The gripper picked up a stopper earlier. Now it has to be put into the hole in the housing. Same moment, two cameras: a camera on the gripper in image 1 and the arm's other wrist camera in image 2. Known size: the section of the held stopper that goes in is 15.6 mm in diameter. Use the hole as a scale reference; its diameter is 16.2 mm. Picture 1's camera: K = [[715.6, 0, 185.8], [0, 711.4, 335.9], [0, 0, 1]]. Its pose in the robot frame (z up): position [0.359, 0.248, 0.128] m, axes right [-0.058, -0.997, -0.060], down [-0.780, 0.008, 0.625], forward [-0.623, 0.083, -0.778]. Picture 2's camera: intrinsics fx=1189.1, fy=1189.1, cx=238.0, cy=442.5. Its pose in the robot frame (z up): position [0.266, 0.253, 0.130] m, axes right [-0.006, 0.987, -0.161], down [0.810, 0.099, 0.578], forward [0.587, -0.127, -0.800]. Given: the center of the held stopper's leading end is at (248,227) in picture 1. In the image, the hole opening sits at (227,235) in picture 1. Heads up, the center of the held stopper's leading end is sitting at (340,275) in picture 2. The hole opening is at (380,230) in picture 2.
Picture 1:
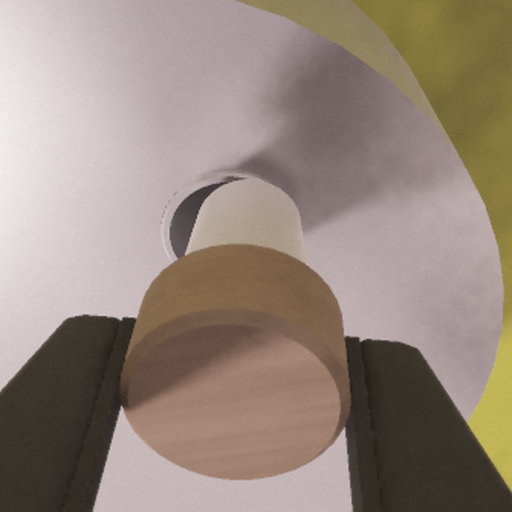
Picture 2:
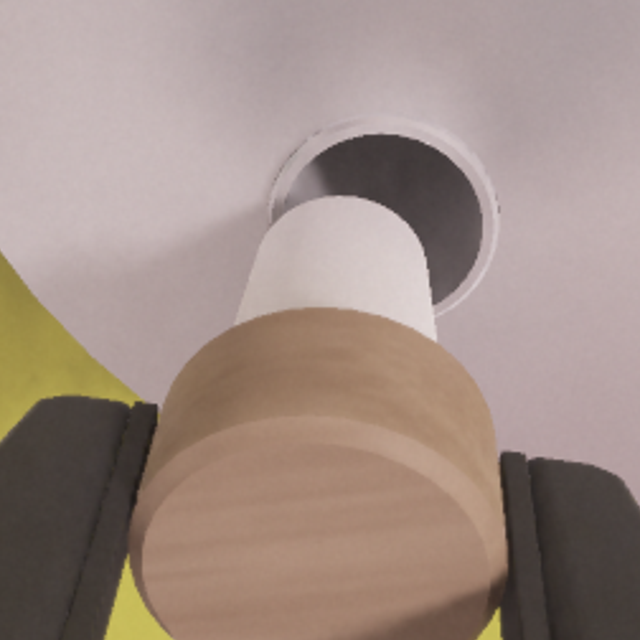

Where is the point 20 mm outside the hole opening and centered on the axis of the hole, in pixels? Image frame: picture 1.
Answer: (225,323)

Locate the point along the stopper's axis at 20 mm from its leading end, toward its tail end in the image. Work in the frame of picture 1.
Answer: (240,314)

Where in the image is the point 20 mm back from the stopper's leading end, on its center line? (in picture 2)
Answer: (327,422)

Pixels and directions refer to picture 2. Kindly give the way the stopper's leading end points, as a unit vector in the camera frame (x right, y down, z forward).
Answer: [0.11, -0.60, 0.79]

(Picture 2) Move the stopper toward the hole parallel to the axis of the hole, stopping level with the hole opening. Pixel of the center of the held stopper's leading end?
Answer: (343,259)

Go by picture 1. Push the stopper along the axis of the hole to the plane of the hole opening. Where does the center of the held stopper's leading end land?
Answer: (248,217)

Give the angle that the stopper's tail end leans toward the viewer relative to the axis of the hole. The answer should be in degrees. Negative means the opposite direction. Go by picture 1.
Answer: 1

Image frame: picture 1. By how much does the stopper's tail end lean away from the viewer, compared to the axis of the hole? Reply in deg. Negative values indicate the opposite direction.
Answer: -1

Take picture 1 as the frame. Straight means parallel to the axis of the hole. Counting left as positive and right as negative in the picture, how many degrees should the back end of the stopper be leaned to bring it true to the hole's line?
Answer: -3°

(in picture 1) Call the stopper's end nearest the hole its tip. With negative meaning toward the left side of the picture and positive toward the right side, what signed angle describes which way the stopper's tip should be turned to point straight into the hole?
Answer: -3°

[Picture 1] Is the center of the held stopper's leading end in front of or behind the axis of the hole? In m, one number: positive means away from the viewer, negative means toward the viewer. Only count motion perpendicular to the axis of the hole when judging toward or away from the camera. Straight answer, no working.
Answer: -0.0029

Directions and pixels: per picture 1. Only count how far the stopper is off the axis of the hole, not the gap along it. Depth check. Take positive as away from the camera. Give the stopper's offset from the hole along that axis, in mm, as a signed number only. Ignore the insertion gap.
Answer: -2.9
